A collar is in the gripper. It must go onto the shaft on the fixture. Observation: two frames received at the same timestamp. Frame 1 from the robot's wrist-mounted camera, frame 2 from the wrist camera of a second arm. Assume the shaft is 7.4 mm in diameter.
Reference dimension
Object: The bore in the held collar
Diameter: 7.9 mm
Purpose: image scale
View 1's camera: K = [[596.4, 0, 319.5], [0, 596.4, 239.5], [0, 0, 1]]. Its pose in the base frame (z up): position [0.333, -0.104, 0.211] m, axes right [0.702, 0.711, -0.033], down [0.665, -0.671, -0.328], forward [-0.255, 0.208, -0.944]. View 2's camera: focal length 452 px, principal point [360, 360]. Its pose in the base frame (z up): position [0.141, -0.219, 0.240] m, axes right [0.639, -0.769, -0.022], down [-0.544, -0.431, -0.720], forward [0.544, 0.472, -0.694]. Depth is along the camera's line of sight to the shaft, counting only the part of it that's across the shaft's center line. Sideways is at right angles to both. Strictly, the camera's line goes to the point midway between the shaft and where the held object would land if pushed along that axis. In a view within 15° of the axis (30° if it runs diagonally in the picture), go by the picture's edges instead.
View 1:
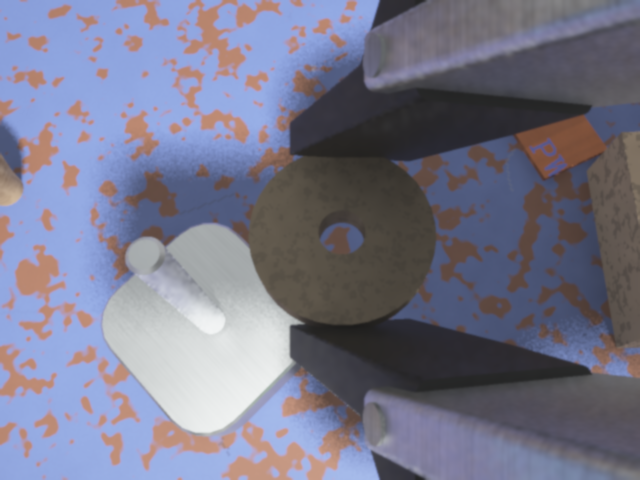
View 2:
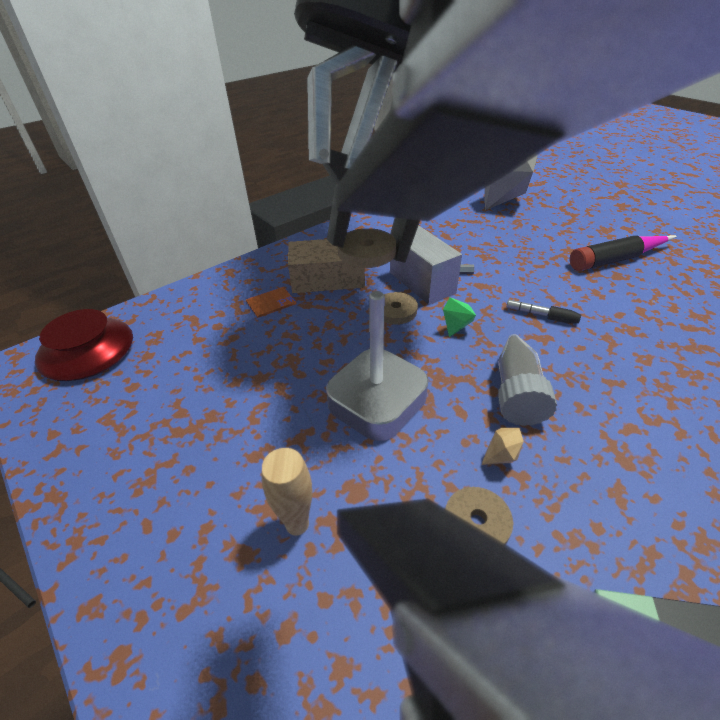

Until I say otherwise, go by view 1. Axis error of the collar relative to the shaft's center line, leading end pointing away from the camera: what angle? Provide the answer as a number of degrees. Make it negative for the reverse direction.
0
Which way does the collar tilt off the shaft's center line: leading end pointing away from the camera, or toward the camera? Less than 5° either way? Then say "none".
none
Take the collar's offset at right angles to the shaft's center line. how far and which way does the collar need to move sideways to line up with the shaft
32.5 mm left
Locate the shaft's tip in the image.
[143, 254]
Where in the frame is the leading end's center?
[341, 243]
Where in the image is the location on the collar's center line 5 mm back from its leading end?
[341, 234]
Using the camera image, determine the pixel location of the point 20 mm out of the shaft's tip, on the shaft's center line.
[102, 213]
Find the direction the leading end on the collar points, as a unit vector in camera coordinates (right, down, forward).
[0.03, 0.33, 0.94]
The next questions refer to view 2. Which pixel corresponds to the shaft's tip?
[376, 294]
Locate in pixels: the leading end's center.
[366, 252]
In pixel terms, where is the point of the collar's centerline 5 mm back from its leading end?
[366, 244]
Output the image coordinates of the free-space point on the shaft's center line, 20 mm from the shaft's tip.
[377, 258]
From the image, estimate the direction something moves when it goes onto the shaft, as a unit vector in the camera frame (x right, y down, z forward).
[0.02, 0.72, 0.69]
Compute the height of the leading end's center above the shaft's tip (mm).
2.1 mm
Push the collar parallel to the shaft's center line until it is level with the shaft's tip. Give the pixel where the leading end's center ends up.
[366, 255]
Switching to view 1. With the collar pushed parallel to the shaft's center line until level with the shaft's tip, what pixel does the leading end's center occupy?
[341, 247]
